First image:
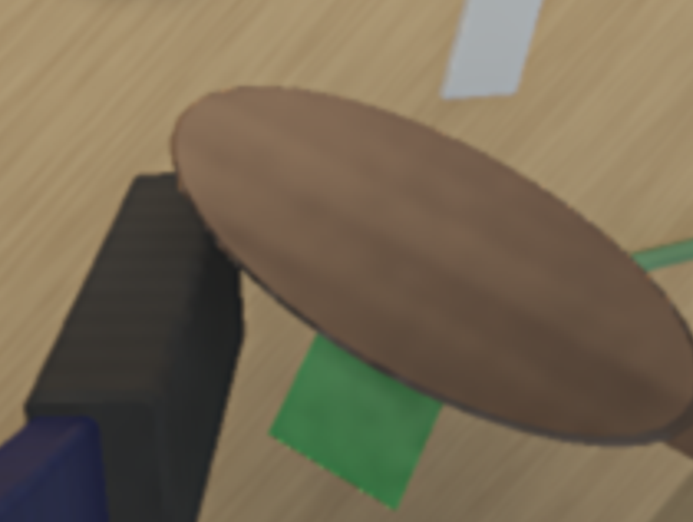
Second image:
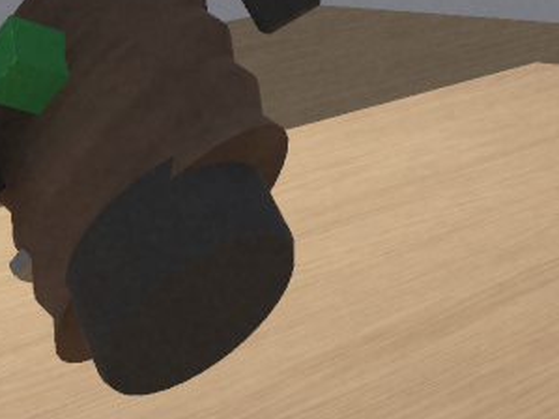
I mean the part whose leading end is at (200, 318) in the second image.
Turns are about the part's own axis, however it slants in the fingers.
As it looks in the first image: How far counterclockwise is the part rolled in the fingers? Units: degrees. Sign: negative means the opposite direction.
-27

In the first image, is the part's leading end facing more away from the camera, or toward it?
Away

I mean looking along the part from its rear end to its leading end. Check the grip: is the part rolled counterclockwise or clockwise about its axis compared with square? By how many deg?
27 deg clockwise

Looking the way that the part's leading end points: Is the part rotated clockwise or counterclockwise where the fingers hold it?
Clockwise

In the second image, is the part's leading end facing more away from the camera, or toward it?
Toward

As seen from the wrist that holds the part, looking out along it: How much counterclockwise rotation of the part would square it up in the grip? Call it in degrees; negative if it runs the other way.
27
